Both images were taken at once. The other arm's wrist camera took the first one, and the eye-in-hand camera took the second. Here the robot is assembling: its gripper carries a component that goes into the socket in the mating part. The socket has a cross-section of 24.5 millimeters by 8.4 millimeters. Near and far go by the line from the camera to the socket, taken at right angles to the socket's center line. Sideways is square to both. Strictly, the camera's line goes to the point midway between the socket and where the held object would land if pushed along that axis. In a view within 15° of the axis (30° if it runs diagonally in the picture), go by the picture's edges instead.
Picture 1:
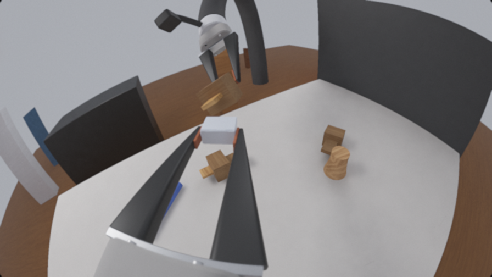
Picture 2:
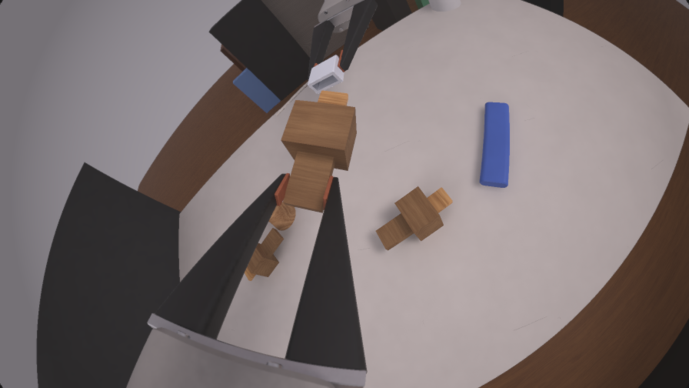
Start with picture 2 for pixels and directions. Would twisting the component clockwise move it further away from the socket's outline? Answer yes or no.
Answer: Yes
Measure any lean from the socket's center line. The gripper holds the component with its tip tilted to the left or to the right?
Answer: The tip is tilted to the right.
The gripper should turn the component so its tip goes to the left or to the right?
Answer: So the tip goes to the left.
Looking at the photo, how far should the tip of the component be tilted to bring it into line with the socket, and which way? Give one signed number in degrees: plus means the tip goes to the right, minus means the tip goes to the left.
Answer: -7°
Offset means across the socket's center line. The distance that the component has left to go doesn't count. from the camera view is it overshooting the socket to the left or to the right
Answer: to the right
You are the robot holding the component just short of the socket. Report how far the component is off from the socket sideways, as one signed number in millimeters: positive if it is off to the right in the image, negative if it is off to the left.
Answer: +10.0 mm
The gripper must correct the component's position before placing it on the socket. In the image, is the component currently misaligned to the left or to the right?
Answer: To the right
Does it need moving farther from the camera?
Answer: Yes.
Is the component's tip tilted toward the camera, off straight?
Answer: Yes.
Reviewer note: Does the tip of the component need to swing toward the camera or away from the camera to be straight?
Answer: The tip needs to swing 9° away from the camera.
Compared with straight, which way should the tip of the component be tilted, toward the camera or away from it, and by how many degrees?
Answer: Away from the camera, 9°
